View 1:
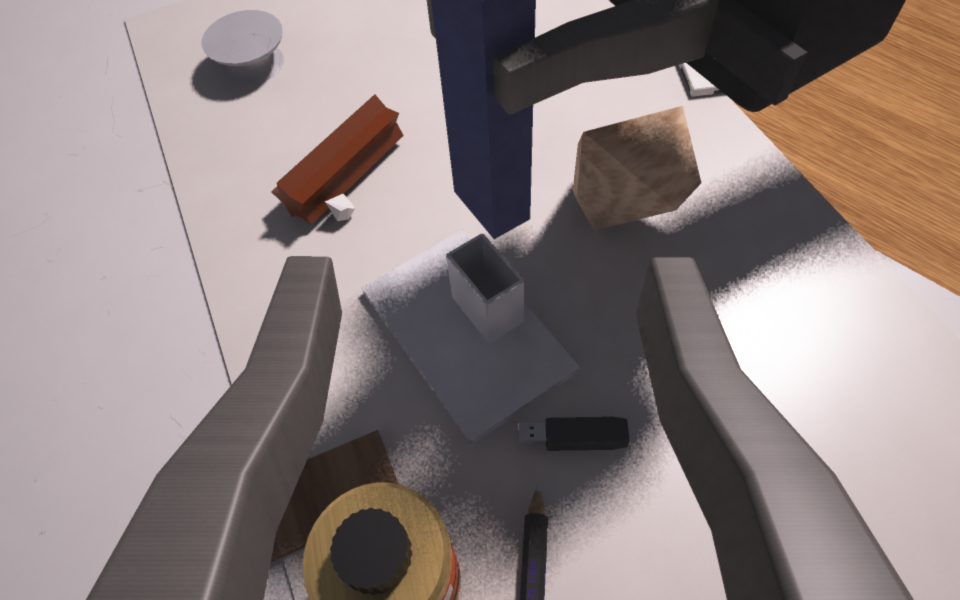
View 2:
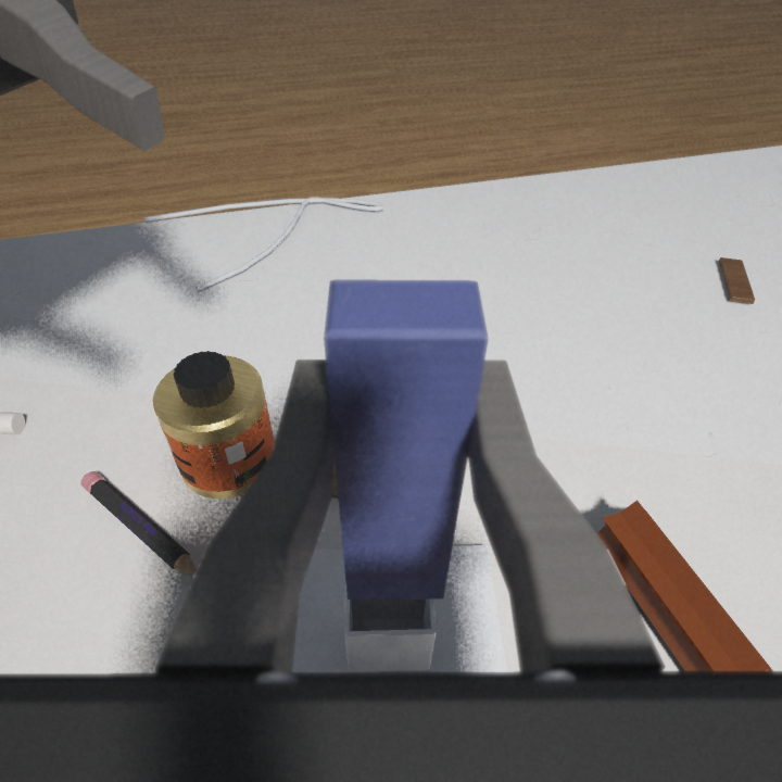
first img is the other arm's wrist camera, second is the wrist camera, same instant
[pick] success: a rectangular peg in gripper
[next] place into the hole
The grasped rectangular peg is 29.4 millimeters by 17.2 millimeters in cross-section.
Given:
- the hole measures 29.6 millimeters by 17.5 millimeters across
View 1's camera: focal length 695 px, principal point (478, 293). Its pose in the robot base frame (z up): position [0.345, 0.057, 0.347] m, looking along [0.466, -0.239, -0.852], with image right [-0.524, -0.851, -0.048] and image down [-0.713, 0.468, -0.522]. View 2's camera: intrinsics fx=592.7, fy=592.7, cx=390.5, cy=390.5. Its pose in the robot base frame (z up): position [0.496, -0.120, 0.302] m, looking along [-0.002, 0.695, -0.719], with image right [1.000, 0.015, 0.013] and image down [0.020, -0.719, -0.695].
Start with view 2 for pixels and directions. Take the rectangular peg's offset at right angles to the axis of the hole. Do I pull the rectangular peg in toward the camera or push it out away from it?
Push it out away from the camera, 6.0 mm.
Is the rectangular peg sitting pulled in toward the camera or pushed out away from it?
Pulled in toward the camera, 6.0 mm.
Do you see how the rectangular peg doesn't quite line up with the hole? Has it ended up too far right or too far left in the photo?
It's ended up too far right.
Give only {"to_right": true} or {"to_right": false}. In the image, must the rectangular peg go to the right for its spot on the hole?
{"to_right": false}
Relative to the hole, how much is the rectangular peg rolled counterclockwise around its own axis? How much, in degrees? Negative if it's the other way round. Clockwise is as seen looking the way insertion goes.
-1
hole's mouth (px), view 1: (484, 267)
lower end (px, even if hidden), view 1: (491, 207)
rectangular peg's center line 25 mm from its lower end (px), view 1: (489, 164)
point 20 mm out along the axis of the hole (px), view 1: (482, 240)
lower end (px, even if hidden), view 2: (395, 574)
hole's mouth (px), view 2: (389, 606)
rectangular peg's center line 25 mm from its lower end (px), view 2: (396, 533)
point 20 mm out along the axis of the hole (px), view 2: (390, 581)
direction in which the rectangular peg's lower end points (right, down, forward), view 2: [-0.01, 0.69, 0.72]
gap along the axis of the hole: 36.9 mm
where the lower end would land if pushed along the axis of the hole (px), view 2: (393, 622)
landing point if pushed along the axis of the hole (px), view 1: (494, 258)
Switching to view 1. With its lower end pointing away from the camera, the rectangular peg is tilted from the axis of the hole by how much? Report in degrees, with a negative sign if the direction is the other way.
0
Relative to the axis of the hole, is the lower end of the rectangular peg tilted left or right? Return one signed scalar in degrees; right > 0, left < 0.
0
